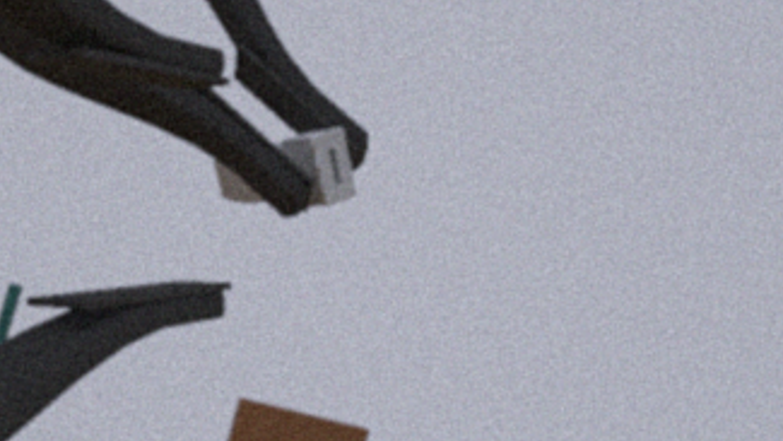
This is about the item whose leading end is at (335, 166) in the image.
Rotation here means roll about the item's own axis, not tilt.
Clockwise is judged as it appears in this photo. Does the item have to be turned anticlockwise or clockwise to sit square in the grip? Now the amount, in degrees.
anticlockwise, 18°

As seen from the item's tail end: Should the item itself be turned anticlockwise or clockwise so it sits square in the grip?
clockwise

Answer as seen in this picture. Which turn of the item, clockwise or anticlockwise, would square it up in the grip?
anticlockwise
